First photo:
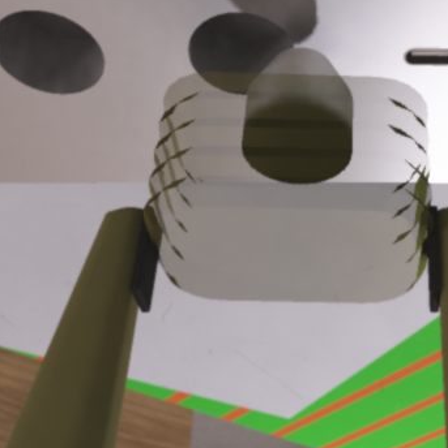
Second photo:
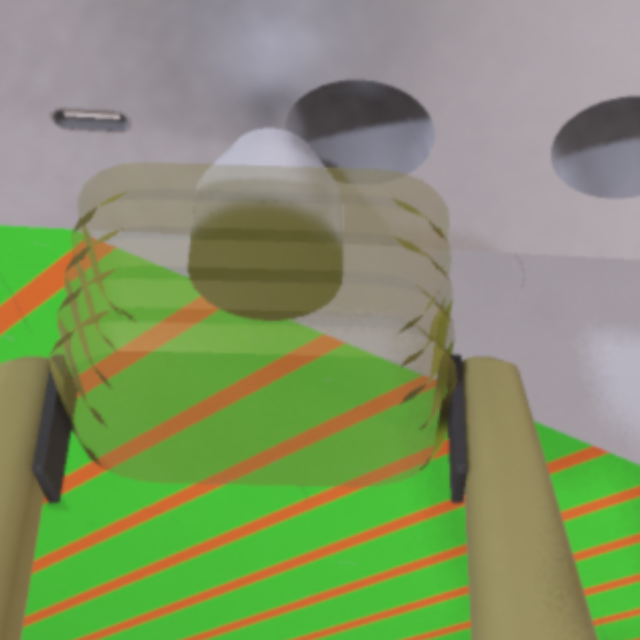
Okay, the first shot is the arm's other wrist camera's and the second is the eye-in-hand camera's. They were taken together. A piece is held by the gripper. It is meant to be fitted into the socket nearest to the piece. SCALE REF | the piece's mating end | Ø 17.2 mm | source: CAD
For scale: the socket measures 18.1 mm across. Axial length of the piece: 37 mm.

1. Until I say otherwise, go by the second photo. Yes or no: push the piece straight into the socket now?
No. Tilt the piece's back end 4 degrees away from the viewer, pivoting on its leading end. Shift the piece 10 mm to the right and 1 mm toward the viewer. Then guide it straight in.
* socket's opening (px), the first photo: (242, 55)
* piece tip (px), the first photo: (302, 69)
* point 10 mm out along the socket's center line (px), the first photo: (239, 97)
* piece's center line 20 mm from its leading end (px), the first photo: (296, 164)
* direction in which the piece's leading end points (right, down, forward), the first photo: [0.00, -0.85, 0.52]
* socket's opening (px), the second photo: (359, 135)
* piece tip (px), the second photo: (272, 160)
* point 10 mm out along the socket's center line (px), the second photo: (356, 200)
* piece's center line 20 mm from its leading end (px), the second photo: (264, 292)
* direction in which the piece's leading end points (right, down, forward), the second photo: [0.00, -0.85, 0.52]
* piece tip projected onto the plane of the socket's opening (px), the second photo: (275, 134)
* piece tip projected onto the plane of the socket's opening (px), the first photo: (302, 53)
